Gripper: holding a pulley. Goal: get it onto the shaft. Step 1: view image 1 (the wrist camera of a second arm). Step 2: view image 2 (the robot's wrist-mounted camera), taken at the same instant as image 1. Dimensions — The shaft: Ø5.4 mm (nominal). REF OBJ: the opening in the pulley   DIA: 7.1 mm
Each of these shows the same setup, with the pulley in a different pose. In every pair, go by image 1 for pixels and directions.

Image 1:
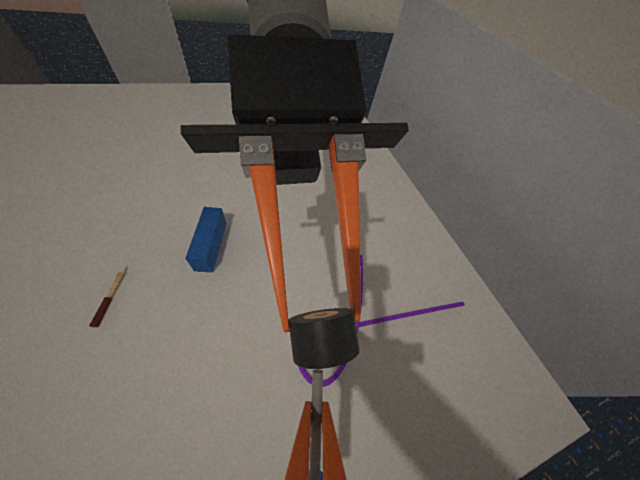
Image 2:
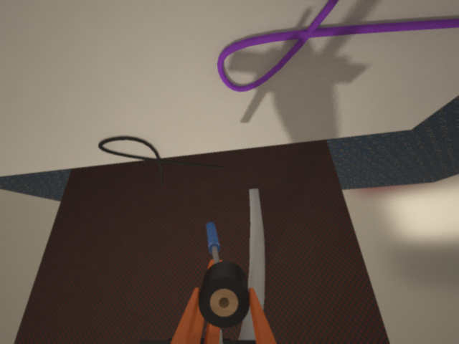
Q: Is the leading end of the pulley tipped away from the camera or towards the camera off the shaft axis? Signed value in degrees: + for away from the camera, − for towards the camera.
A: 1.5
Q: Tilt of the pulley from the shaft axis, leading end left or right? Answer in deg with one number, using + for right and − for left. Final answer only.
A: 9.9
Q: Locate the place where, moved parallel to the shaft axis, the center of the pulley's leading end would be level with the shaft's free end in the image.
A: (326, 371)
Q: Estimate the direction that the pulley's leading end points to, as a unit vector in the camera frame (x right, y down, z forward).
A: [0.14, 0.98, -0.13]
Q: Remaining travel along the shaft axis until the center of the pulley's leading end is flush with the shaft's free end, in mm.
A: 8 mm

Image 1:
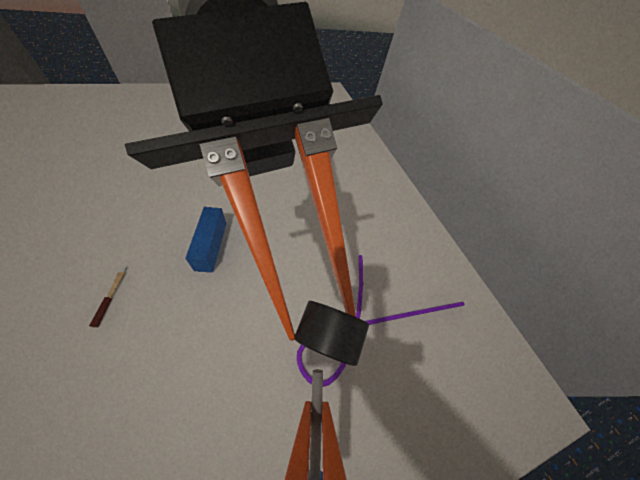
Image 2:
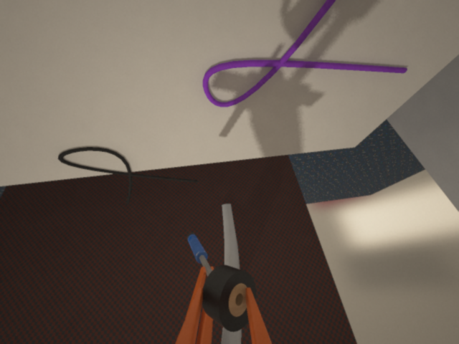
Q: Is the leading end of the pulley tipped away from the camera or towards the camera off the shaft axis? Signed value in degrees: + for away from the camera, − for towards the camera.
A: -10.6
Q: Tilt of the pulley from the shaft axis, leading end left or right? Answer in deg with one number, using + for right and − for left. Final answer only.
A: -19.2
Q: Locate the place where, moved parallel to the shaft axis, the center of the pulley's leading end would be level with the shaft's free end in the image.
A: (324, 373)
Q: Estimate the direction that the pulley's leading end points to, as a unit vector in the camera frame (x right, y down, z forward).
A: [-0.36, 0.88, -0.31]
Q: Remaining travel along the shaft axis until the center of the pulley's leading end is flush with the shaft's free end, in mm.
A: 10 mm

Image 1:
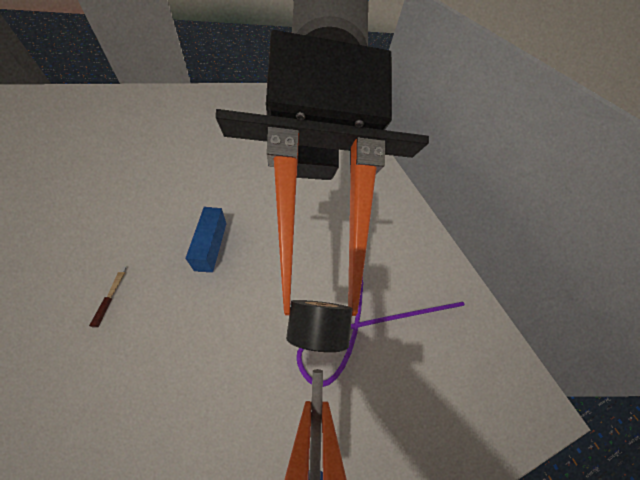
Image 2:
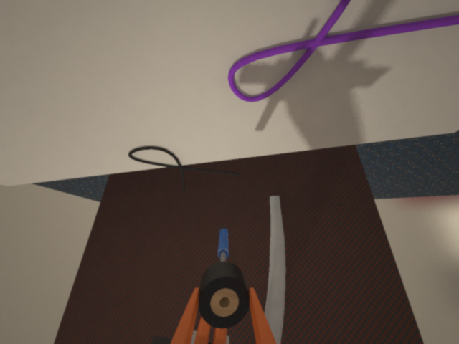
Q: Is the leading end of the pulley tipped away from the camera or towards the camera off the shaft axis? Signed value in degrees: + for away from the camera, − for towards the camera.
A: -0.6
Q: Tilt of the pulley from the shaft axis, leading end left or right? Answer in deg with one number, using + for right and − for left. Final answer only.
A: -4.8
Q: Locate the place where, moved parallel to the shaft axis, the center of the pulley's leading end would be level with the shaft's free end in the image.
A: (316, 366)
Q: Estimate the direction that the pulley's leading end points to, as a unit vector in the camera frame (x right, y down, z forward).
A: [-0.12, 0.98, -0.17]
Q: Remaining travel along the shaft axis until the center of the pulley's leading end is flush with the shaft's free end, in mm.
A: 12 mm

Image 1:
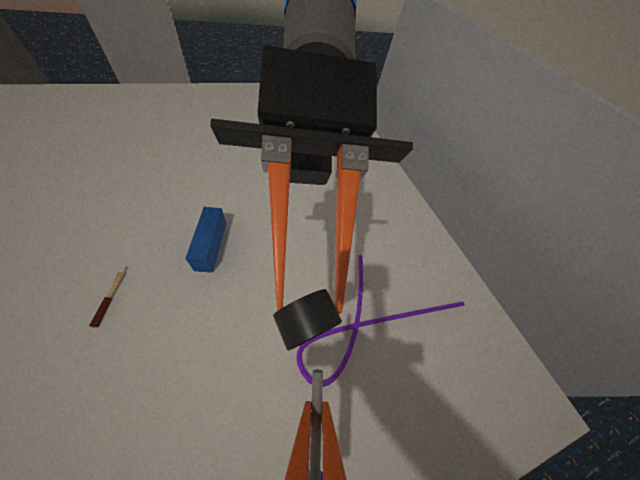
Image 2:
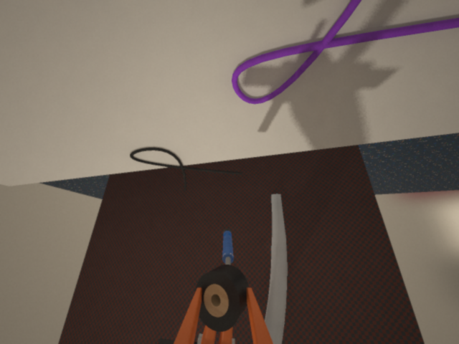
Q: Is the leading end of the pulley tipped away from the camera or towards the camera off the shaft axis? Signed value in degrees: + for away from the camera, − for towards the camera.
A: -11.3
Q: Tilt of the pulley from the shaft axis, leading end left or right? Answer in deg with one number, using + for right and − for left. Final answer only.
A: 27.8
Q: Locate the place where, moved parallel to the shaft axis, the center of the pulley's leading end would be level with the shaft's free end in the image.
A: (314, 364)
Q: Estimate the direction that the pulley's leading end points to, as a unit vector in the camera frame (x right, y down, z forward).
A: [0.44, 0.84, -0.31]
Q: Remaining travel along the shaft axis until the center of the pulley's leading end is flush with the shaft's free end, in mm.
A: 15 mm

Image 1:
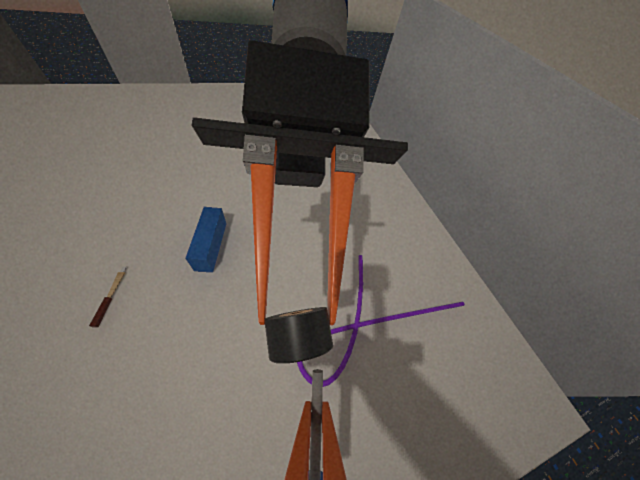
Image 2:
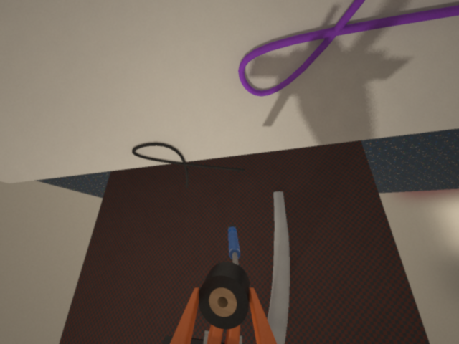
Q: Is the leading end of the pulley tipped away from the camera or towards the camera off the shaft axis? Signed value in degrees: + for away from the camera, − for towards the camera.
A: -2.6
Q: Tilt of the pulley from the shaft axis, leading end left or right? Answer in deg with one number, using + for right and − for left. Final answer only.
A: 11.3
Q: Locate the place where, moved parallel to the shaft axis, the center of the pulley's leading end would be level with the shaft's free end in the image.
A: (301, 367)
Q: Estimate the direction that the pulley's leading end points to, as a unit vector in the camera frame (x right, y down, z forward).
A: [0.17, 0.97, -0.20]
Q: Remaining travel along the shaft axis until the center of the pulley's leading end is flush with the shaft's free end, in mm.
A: 7 mm

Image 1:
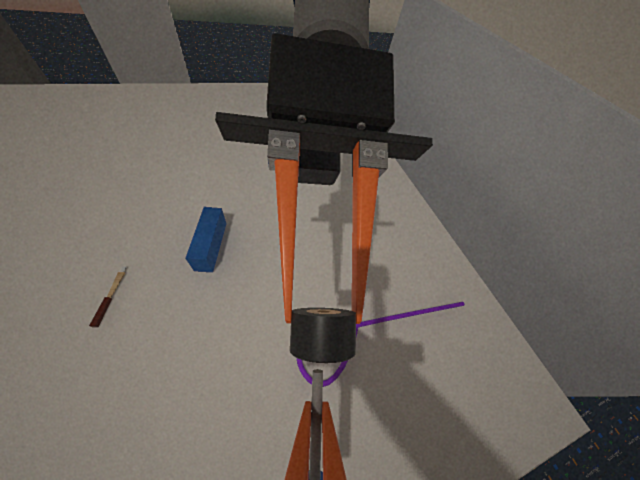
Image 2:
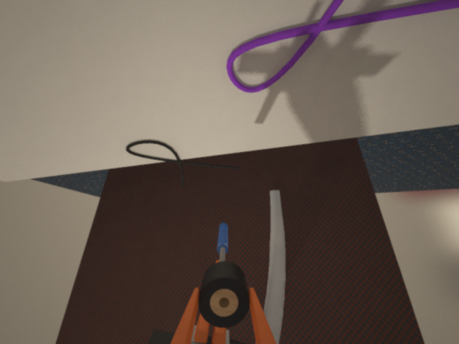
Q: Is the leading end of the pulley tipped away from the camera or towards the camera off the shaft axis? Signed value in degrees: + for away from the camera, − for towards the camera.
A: 0.0
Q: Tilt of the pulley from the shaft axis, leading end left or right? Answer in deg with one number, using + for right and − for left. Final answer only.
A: 0.0
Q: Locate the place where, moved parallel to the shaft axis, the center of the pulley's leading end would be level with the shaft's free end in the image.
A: (322, 370)
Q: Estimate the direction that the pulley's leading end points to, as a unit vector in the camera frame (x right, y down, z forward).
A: [-0.03, 0.99, -0.16]
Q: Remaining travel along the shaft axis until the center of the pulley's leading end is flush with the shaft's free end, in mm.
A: 9 mm
